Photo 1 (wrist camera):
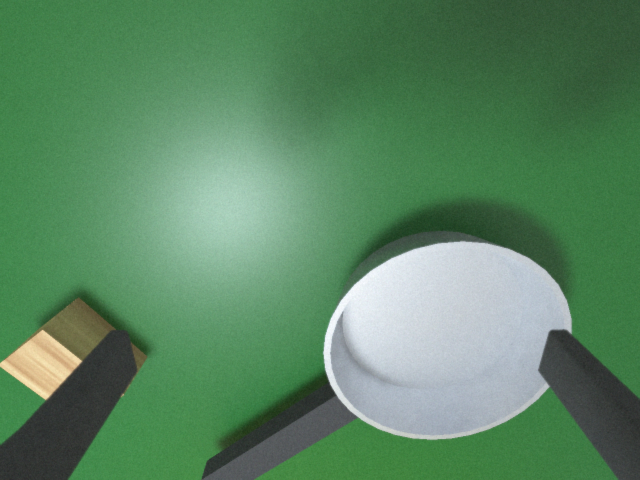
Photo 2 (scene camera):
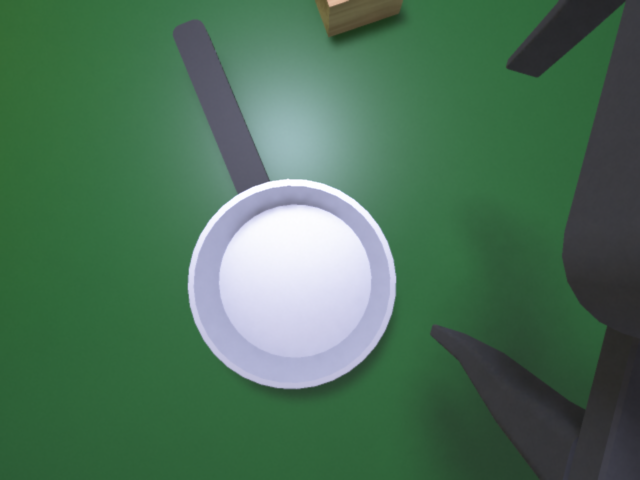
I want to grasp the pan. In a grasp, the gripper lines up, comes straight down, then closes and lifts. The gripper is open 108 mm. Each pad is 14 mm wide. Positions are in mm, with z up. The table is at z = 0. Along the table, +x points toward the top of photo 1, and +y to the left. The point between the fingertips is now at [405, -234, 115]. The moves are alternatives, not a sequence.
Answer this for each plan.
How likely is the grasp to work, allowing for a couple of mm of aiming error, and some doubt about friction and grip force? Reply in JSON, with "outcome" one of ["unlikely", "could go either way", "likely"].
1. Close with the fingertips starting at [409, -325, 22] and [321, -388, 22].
{"outcome": "unlikely"}
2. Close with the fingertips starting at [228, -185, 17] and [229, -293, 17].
{"outcome": "unlikely"}
